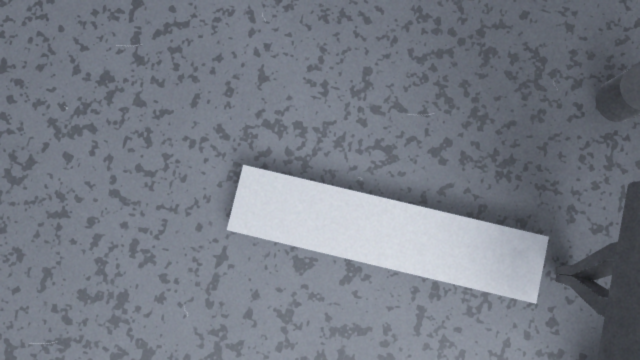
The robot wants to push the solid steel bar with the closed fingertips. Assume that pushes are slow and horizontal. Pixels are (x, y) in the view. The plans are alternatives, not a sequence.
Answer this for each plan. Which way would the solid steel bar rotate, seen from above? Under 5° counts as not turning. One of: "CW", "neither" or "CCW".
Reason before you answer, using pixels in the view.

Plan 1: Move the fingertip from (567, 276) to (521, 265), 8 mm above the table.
Center of mass: (386, 233)
The line of the push goes through the center of mass.
That leaves almost no lever to turn it.
Answer: neither

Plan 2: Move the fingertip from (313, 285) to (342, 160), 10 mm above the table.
Center of mass: (386, 233)
Looking along the push, its line passes 40 mm left of the center of mass.
Pushing on the left turns it clockwise.
Answer: CW
